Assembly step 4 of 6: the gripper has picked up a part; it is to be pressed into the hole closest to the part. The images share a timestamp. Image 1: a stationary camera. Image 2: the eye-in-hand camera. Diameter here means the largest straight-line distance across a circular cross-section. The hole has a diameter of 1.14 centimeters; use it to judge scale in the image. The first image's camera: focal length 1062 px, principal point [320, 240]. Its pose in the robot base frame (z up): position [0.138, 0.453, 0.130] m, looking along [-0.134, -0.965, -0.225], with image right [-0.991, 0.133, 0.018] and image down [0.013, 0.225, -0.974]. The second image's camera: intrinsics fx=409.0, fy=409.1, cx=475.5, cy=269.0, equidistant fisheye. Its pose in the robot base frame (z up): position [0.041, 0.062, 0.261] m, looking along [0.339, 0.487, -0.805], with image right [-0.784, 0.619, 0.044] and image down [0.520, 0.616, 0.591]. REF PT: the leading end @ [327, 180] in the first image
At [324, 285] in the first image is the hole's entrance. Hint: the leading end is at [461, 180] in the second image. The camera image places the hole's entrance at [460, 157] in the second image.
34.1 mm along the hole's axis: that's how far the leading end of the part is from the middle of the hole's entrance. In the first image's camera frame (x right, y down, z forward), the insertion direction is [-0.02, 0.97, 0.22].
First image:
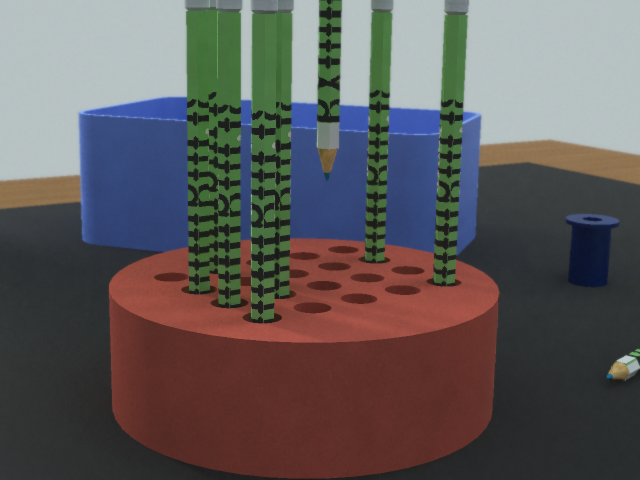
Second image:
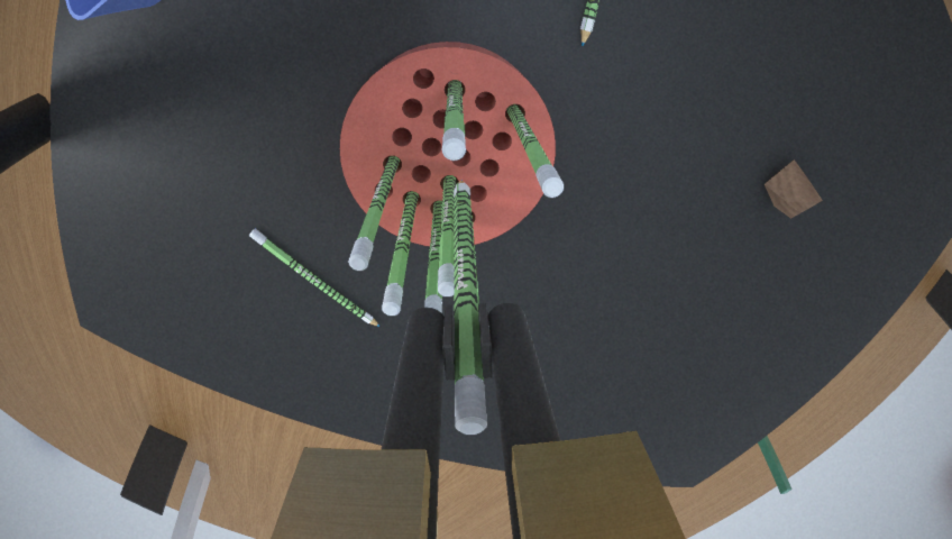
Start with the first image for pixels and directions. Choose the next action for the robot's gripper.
It's lined up and straight, so guide it straight in.
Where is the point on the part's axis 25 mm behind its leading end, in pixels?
[328, 100]
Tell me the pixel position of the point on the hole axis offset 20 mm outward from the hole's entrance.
[325, 224]
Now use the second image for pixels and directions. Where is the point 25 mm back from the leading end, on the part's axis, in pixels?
[462, 203]
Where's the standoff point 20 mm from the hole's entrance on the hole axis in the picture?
[461, 170]
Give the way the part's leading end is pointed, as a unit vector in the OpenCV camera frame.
[-0.04, -0.59, 0.81]
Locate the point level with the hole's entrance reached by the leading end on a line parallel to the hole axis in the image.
[460, 156]
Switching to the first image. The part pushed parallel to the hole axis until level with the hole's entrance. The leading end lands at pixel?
[324, 285]
